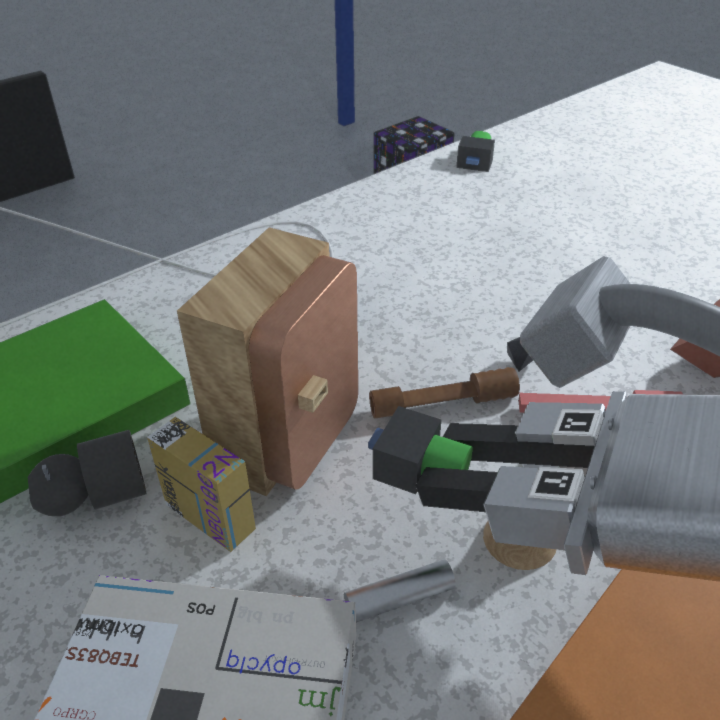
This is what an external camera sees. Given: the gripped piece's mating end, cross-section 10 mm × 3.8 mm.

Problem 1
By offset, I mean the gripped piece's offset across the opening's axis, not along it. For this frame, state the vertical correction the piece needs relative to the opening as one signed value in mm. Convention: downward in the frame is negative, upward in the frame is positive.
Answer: +10 mm
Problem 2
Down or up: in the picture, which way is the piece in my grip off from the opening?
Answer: down
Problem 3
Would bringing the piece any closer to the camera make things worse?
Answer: No
